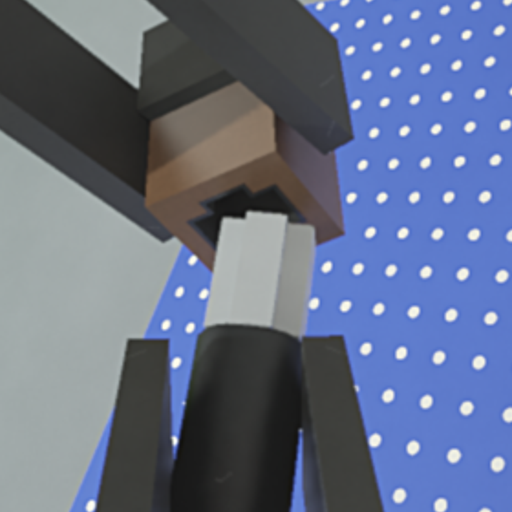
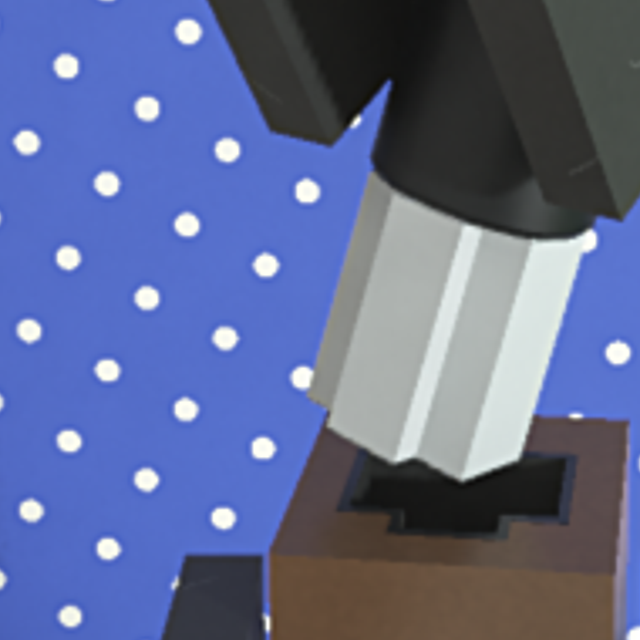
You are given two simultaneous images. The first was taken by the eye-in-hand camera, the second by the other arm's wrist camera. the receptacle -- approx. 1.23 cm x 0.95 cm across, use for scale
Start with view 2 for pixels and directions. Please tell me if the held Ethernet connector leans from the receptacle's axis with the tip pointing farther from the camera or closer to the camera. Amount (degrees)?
5° closer

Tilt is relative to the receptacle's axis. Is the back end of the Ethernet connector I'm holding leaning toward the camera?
No.

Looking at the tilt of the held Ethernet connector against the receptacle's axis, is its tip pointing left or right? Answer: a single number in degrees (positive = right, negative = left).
-16

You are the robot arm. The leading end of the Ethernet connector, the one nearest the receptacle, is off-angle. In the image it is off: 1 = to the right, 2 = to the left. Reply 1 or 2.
2

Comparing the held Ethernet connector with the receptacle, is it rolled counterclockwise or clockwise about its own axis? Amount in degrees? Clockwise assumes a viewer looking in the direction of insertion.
27° clockwise

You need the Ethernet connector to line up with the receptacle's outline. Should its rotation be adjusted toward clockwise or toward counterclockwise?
It should be adjusted toward counterclockwise.

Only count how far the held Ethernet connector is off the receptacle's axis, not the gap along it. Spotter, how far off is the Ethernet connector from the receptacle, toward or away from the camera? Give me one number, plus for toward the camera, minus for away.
-1.1 mm

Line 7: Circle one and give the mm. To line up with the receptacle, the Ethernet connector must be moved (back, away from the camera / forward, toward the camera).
Forward, toward the camera, 1.1 mm
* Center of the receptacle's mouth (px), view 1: (246, 221)
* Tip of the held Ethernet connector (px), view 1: (270, 232)
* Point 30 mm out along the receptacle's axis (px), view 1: (253, 427)
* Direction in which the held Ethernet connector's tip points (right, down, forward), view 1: [0.16, -0.81, 0.57]
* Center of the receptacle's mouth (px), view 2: (460, 482)
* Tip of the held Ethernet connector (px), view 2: (411, 431)
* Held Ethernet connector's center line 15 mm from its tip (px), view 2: (479, 198)
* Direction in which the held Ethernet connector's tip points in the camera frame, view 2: [-0.27, 0.95, 0.16]
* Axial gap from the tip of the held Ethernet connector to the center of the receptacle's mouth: 2.9 mm
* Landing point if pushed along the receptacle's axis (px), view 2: (411, 474)
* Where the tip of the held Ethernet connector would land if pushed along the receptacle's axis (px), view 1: (269, 215)

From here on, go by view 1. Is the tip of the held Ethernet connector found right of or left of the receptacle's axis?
Right

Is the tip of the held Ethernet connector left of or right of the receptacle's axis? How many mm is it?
3.0 mm right
